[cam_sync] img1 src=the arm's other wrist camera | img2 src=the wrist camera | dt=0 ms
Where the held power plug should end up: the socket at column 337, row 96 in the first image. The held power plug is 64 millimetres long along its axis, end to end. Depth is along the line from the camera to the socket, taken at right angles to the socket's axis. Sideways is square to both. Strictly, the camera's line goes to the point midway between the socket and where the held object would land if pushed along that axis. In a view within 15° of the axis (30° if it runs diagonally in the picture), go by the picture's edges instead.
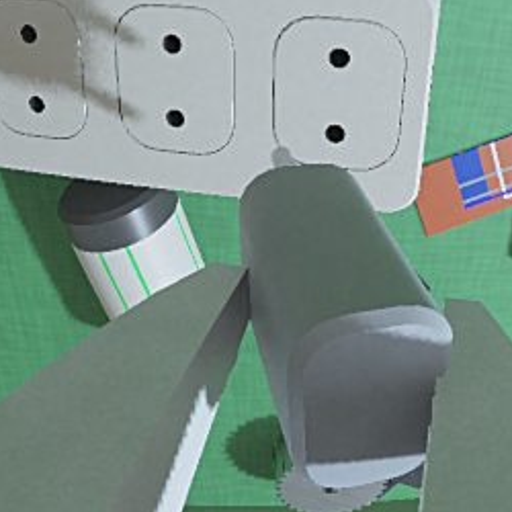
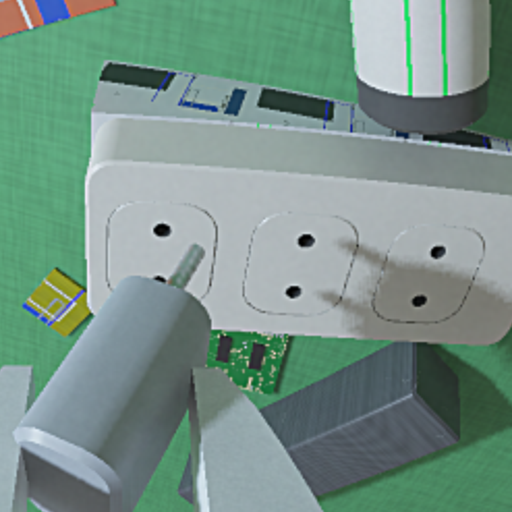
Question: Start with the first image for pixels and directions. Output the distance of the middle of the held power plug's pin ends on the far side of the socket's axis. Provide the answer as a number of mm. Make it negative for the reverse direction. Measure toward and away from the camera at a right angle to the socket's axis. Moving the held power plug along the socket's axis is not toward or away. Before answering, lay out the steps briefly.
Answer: The first image: tip at (281, 196), socket at (337, 96)
The second image: tip at (194, 278), socket at (160, 257)
Let g be the gap along the axis, d the offset away from the first image's camera, and s the offset to the right in the first image
s ≈ -4.8 mm
In the first image it looks 23.4 mm out along the axis: 0.41 g + 0.91 d + 0.03 s = 23.4
In the second image it looks 4.6 mm out along the axis: 0.64 g - 0.74 d - 0.2 s = 4.6
Solving: g = 23.4 mm, d = 15.3 mm
Answer: 15.3

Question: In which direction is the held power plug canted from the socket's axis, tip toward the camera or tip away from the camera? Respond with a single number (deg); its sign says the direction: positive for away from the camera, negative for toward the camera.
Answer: 9

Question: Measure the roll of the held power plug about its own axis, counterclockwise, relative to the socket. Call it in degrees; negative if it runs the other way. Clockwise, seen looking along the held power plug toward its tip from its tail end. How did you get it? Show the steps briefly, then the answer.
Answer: Across its tip, its midline runs from (271, 197) to (290, 195)
Matched to the socket, that would run from (271, 197) to (290, 195)
So it's rolled about 0°
Answer: 0

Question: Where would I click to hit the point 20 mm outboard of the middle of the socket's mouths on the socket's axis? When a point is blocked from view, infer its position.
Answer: (325, 135)

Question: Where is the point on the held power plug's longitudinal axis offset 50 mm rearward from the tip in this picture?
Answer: (345, 350)

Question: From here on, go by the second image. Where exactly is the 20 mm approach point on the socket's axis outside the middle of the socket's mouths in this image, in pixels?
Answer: (157, 306)

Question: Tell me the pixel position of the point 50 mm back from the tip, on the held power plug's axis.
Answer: (98, 438)

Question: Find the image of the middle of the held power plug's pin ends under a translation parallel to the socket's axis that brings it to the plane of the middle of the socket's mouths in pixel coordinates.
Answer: (195, 220)

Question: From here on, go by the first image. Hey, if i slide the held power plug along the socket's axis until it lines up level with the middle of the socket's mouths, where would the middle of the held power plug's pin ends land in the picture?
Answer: (299, 145)

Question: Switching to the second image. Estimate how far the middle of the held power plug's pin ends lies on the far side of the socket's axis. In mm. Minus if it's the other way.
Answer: -13.3

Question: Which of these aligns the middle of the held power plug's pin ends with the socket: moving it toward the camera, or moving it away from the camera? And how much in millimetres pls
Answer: Away, 13.3 mm

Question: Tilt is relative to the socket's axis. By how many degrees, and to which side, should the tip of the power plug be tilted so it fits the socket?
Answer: 21° to the left

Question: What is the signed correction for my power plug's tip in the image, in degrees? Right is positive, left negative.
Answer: -21°
